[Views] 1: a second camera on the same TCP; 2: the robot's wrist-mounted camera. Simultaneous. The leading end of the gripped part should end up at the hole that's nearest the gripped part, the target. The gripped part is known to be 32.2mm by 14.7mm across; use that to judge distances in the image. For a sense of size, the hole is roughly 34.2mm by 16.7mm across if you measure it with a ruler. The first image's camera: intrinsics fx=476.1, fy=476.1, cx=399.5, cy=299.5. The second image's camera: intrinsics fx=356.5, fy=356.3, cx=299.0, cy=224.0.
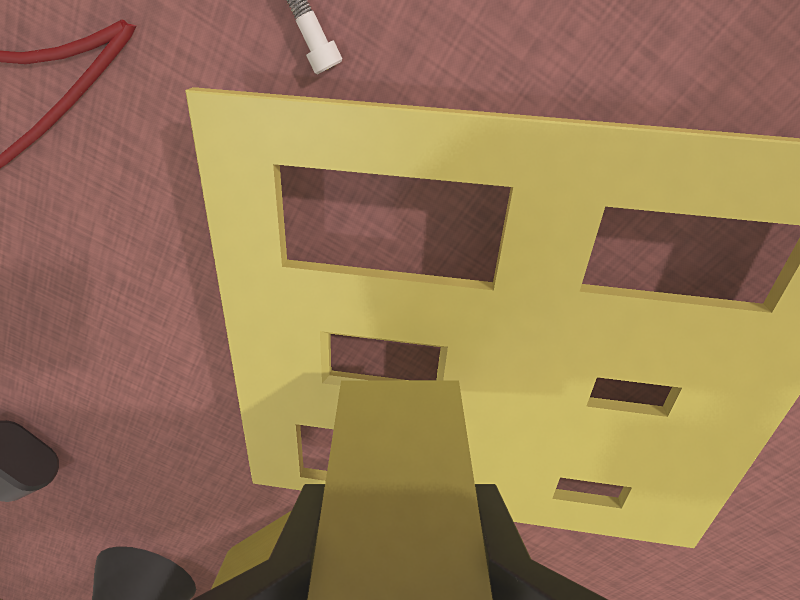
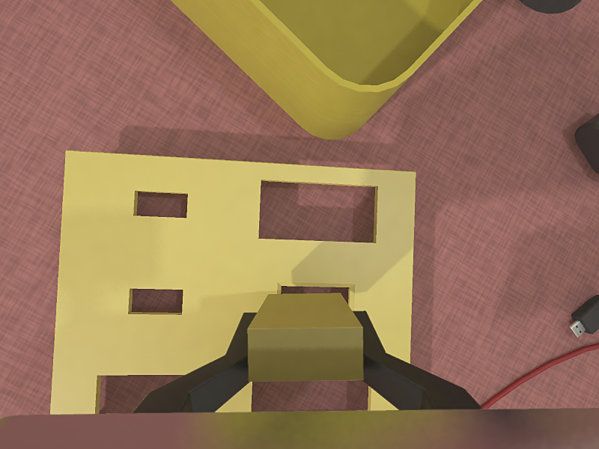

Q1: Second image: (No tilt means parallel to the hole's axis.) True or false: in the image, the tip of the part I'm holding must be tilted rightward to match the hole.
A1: False

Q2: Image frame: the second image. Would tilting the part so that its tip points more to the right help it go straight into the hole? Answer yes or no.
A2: no

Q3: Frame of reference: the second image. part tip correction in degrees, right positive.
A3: -7

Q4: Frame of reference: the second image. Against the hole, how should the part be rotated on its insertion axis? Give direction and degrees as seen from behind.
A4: Clockwise 3°

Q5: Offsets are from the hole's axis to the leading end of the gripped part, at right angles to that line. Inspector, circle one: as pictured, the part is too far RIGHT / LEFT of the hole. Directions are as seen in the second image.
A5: Left

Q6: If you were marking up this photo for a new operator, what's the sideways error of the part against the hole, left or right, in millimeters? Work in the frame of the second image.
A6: Left, 7 mm
